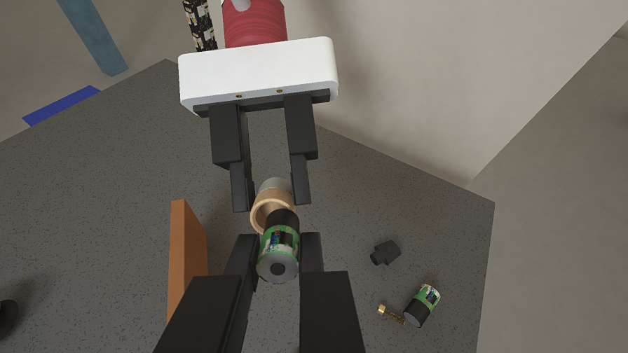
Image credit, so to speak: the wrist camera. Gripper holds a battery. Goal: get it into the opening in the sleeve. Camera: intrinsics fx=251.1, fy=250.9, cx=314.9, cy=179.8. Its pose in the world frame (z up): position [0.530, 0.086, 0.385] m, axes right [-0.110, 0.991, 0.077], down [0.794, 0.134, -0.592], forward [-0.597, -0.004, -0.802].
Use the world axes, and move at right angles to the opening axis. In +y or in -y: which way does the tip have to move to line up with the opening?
-y
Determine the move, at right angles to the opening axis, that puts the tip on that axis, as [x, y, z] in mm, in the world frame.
[0.6, -8.4, 0.7]
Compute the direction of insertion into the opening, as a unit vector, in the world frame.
[-0.86, -0.10, -0.51]
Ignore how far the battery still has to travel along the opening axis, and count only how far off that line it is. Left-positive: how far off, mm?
-8.4 mm
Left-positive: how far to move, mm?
8.4 mm
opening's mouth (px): (272,218)
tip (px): (282,222)
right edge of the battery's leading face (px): (299,225)
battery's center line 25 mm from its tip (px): (280,242)
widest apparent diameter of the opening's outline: 35 px
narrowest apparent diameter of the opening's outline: 29 px
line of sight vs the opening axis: 32.5 degrees
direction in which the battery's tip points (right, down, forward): [-0.06, -0.39, 0.92]
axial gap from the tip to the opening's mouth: 3.9 mm
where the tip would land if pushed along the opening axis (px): (283,220)
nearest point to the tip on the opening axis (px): (271,221)
